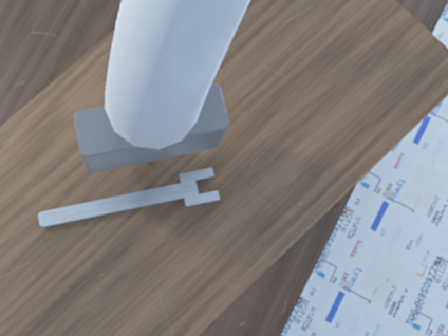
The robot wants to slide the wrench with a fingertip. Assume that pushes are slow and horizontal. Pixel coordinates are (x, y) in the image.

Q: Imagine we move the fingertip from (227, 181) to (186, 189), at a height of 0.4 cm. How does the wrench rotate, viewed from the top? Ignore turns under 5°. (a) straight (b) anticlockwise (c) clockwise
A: a
